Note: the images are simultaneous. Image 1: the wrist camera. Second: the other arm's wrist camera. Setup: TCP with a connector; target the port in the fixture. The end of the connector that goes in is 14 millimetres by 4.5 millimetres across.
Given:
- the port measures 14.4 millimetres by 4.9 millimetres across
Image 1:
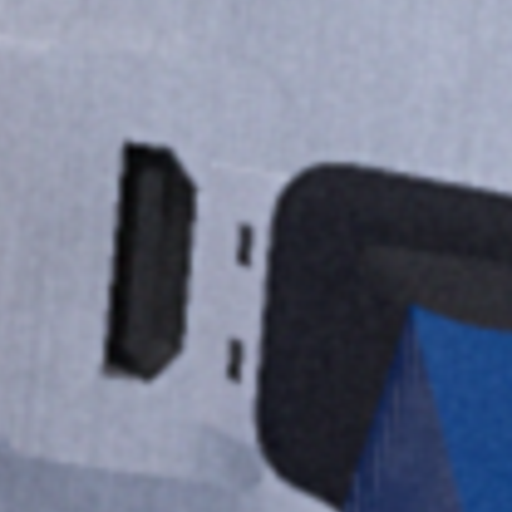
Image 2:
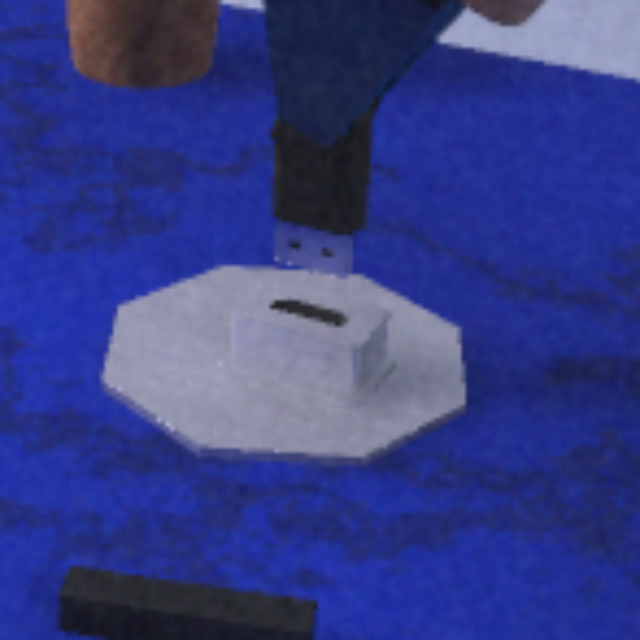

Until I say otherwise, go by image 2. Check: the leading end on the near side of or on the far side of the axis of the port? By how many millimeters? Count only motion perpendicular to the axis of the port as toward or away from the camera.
0 mm
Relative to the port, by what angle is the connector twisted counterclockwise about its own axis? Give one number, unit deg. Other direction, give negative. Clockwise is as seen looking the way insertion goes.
0
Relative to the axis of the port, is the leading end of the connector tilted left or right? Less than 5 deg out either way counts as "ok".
ok
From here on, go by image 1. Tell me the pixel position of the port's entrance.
(151, 263)
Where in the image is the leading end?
(237, 293)
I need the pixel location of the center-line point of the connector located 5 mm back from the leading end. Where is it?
(290, 311)
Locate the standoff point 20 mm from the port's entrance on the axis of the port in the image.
(354, 333)
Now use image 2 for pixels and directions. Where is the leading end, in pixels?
(314, 265)
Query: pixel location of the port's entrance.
(311, 311)
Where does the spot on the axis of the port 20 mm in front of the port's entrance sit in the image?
(318, 212)
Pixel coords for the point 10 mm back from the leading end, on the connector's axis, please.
(318, 214)
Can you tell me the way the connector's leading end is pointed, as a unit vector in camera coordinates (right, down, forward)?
[-0.01, 0.91, 0.42]
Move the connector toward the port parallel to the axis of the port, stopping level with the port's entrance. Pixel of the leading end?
(311, 311)
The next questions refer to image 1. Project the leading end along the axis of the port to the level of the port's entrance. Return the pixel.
(151, 263)
